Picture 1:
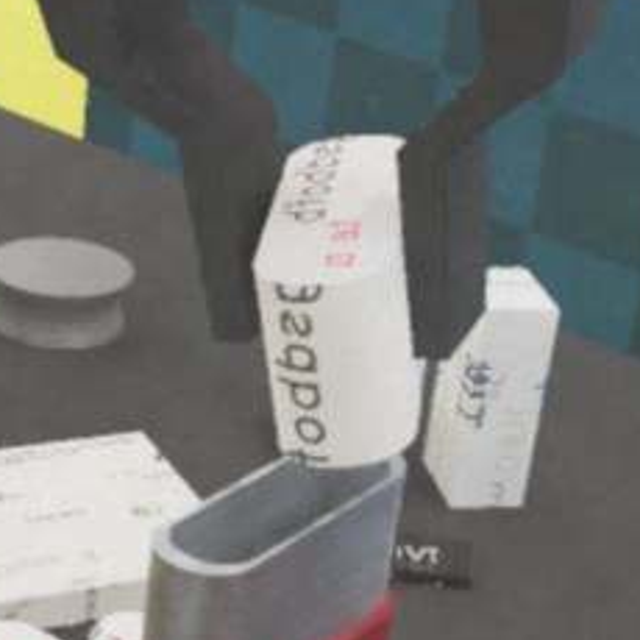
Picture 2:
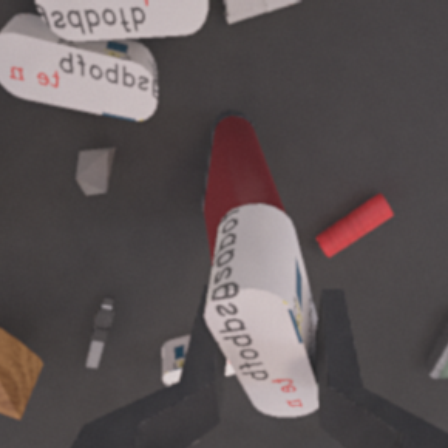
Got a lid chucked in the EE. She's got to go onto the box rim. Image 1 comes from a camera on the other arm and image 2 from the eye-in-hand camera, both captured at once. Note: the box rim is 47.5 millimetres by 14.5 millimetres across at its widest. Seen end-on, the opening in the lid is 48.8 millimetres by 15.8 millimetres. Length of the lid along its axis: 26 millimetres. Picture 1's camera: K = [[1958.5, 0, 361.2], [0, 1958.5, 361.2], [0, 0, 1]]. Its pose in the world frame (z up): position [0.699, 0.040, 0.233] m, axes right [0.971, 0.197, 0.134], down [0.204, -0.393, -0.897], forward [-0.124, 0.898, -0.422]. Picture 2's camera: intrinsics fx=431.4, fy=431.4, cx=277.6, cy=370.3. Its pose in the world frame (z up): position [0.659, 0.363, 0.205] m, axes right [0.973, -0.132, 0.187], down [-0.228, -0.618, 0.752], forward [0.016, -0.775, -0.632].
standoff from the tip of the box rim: 11.0 mm
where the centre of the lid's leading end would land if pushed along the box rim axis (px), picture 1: [349, 444]
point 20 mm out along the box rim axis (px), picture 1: [303, 367]
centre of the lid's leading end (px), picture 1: [359, 376]
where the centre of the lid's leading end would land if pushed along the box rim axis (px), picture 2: [267, 261]
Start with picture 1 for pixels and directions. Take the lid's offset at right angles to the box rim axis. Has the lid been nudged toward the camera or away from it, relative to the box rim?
Away from it
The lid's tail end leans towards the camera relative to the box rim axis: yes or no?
yes
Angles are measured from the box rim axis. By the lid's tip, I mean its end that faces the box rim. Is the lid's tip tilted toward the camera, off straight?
No.
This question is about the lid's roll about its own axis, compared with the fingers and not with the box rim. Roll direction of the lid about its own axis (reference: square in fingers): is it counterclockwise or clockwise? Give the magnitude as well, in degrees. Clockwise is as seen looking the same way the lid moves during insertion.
counterclockwise, 15 degrees
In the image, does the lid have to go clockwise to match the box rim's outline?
Yes.
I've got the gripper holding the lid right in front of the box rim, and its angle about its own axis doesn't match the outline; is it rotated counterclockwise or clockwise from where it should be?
It's rotated 29° counterclockwise from where it should be.
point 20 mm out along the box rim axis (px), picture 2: [273, 360]
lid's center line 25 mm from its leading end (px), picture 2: [270, 361]
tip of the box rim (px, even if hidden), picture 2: [262, 314]
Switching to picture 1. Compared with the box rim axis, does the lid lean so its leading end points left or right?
right
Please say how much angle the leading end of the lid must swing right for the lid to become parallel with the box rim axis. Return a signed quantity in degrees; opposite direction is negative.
-14
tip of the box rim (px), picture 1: [285, 499]
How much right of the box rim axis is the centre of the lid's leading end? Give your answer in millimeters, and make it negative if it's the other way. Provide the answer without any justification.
7.8
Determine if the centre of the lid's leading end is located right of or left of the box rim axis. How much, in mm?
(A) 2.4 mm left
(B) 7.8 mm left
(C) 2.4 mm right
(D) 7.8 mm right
D
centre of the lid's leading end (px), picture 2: [274, 285]
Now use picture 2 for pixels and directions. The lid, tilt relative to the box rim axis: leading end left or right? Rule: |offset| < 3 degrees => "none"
right
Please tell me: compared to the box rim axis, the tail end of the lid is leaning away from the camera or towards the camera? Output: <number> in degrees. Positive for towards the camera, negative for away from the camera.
-4
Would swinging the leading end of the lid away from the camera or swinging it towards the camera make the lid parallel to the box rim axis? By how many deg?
away, 4 degrees
